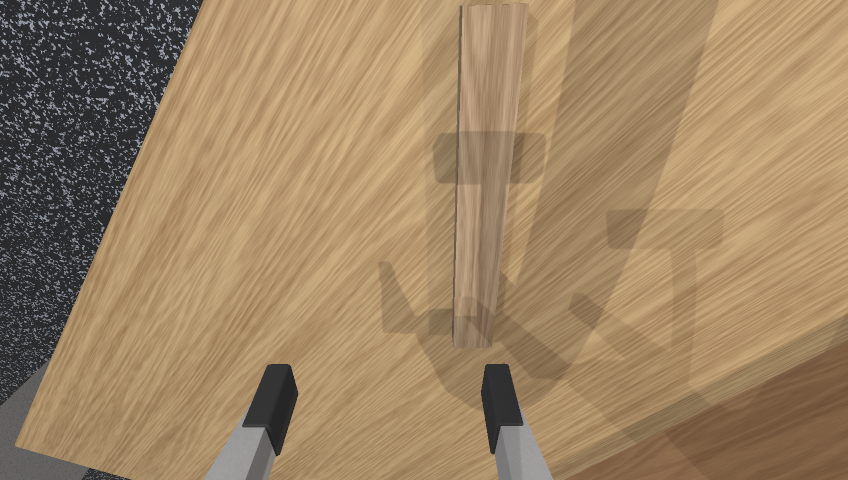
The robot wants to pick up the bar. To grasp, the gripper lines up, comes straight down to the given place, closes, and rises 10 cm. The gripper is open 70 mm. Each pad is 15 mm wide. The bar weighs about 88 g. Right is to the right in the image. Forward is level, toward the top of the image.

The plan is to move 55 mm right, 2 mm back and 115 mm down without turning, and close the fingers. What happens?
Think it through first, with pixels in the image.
Open fingertips: [432, 226] and [540, 227]
Their height above the table: 38 mm
Way in: clear.
Between the pads: nothing. They close 21 mm short of it.
Answer: The fingers miss it, and close on air.
